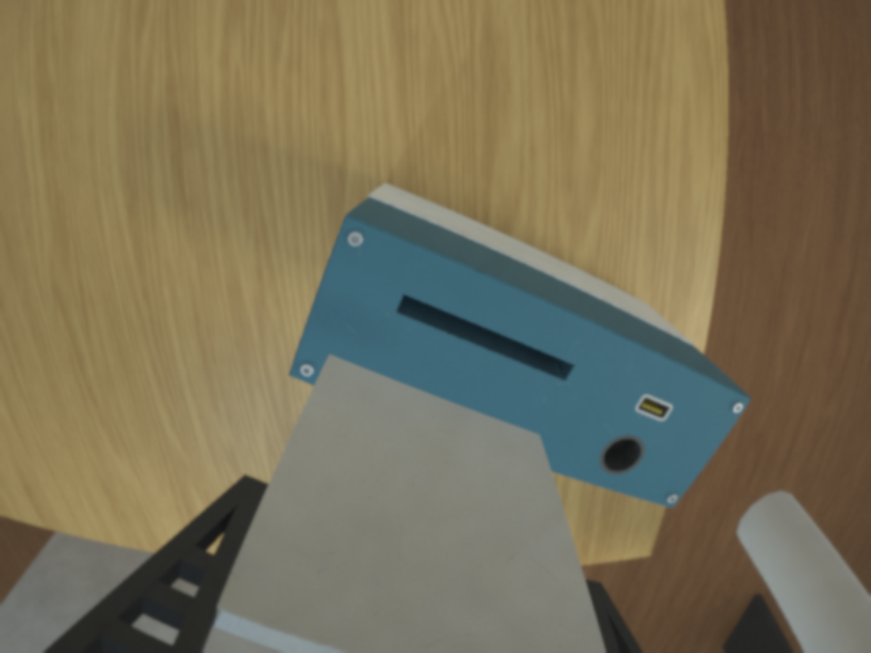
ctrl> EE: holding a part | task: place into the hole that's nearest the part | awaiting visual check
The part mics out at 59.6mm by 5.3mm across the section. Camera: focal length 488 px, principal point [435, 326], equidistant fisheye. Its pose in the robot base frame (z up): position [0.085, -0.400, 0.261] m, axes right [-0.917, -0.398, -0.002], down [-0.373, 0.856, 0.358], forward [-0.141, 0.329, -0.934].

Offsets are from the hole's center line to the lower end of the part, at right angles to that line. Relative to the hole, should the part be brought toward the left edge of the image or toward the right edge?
It should be brought toward the right edge.
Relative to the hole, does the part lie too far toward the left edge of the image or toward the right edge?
It lies too far toward the left edge.
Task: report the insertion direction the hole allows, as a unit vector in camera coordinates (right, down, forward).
[0.00, -0.36, 0.93]
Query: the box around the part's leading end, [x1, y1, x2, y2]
[322, 353, 539, 449]
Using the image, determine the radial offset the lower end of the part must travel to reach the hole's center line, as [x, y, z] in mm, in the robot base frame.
[-13.6, -11.1, 0.0]
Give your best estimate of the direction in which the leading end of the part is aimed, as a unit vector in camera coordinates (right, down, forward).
[0.00, -0.36, 0.93]
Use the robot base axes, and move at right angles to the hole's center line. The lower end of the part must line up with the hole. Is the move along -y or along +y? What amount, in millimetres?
-y, 11 mm
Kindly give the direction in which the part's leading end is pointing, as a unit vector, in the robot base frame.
[0.00, 0.00, -1.00]
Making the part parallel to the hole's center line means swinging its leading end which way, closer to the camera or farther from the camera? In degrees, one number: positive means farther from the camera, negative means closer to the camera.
0
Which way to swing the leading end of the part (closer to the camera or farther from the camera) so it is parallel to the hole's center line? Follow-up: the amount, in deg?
0°
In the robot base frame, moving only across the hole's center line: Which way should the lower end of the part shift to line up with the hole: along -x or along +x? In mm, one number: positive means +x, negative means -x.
-14
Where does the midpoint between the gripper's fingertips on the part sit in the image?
[434, 551]
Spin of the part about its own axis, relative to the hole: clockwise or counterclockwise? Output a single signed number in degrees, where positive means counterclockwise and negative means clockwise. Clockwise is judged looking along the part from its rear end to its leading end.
0
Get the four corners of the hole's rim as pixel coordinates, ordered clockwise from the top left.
[403, 294], [574, 365], [565, 380], [395, 312]
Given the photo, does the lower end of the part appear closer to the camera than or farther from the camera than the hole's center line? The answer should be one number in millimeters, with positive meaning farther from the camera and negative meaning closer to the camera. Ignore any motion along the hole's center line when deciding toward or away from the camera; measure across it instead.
3
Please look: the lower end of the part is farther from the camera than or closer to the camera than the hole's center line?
Farther
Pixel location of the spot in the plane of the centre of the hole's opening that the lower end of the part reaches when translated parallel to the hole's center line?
[435, 353]
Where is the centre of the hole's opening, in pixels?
[488, 339]
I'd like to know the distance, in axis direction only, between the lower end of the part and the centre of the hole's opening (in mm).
32 mm
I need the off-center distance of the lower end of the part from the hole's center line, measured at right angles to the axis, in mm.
18 mm
